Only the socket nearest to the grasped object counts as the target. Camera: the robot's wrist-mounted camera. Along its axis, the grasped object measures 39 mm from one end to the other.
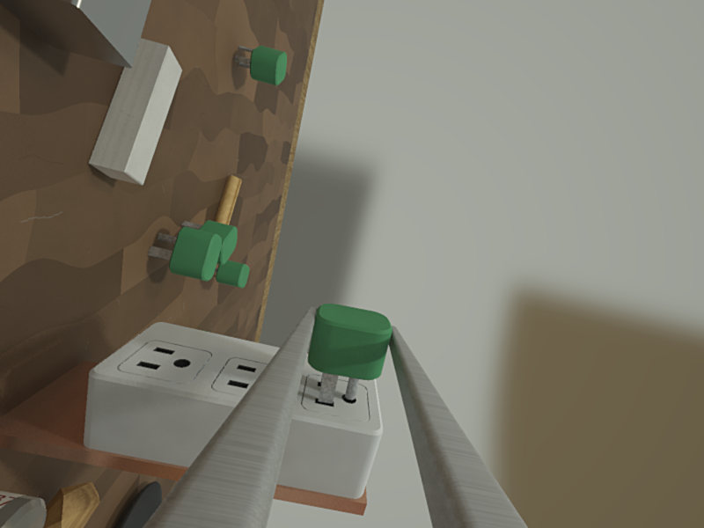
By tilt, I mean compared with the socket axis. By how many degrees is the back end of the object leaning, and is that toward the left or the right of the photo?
2°, toward the left.
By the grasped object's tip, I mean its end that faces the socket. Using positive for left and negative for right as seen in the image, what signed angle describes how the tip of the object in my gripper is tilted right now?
-2°
